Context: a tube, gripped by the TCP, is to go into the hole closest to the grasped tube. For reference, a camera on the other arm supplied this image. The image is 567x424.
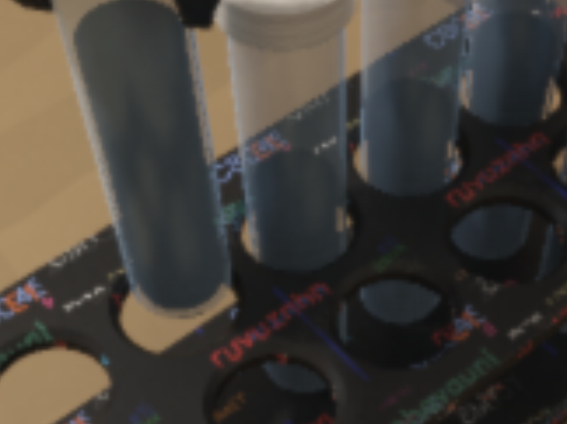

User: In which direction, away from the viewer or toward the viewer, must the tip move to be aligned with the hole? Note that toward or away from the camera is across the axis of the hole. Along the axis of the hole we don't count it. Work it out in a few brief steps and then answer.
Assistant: Tip at x=181, y=279, hole at x=176, y=300
Gap along the axis ≈ 0.4 mm
Pushed straight in, it lands at x=181, y=280
Its miss has a component of 18.5 px away from the viewer
Scale that way ≈ 3.49 px/mm
Offset = 18.5 / 3.49 = 5.3 mm
Final answer: Toward
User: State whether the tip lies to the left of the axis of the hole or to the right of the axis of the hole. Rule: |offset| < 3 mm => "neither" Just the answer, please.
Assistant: neither
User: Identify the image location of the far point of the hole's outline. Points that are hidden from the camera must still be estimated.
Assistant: x=167, y=254
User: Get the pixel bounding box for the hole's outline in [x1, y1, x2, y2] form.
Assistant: [117, 253, 236, 349]
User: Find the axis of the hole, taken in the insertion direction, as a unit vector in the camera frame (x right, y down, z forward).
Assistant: [0.00, 0.50, 0.87]
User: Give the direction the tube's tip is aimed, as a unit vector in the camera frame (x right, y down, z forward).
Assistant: [0.00, 0.48, 0.88]
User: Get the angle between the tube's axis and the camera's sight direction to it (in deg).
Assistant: 37°
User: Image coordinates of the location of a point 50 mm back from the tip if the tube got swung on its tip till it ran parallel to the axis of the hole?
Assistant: x=150, y=120
